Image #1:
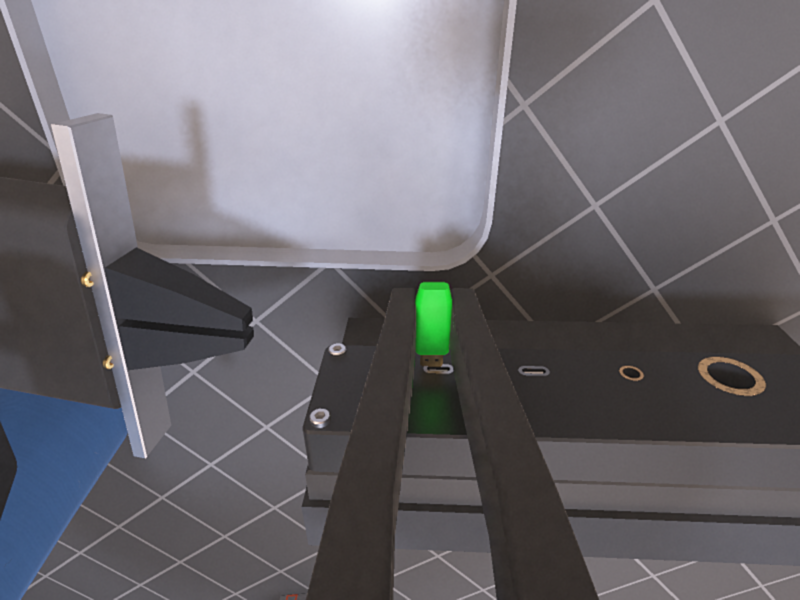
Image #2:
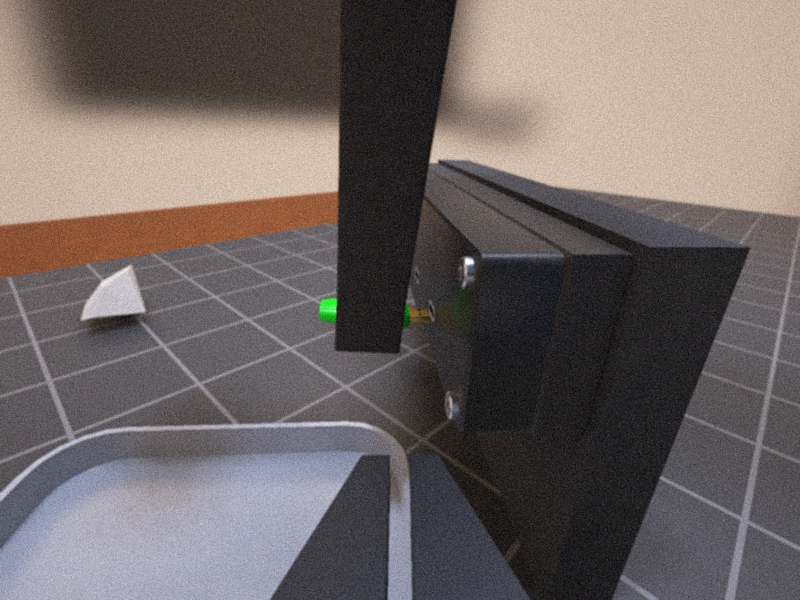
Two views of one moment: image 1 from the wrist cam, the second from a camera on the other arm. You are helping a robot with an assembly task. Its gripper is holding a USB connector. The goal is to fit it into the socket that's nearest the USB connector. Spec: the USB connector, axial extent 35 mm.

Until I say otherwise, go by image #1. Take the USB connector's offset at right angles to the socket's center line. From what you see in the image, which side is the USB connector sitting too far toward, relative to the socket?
The left
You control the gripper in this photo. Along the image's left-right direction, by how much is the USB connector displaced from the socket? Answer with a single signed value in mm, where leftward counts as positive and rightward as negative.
+2.7 mm
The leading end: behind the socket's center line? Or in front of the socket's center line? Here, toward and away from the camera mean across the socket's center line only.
behind
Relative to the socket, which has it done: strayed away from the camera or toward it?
away
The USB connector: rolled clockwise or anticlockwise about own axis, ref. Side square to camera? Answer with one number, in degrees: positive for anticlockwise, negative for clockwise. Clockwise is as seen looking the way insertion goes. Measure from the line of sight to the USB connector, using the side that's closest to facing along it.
3.3
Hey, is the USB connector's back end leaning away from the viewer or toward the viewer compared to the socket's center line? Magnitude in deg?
toward, 4.0 degrees
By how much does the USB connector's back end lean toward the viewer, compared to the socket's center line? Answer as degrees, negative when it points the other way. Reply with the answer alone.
4.0
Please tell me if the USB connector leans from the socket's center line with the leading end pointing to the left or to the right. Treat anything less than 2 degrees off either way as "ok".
ok
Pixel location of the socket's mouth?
(438, 368)
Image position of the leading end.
(431, 364)
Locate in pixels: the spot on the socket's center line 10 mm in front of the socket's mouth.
(439, 346)
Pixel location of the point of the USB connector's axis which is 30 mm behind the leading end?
(433, 298)
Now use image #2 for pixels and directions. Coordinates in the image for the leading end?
(428, 316)
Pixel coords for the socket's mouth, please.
(431, 310)
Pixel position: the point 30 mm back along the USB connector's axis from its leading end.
(336, 311)
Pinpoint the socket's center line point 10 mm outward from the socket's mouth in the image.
(401, 311)
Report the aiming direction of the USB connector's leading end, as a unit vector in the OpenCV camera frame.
[0.99, 0.06, 0.12]
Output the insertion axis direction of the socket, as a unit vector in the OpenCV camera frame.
[0.99, -0.01, 0.10]
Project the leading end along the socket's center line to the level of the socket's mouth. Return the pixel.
(432, 316)
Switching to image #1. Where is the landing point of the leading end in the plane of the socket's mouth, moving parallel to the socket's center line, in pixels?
(431, 367)
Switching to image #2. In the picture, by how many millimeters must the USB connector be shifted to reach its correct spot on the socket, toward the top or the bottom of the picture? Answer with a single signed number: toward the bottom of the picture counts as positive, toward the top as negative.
-1.8 mm
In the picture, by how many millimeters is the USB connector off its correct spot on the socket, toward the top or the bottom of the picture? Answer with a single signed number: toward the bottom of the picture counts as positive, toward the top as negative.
+1.8 mm
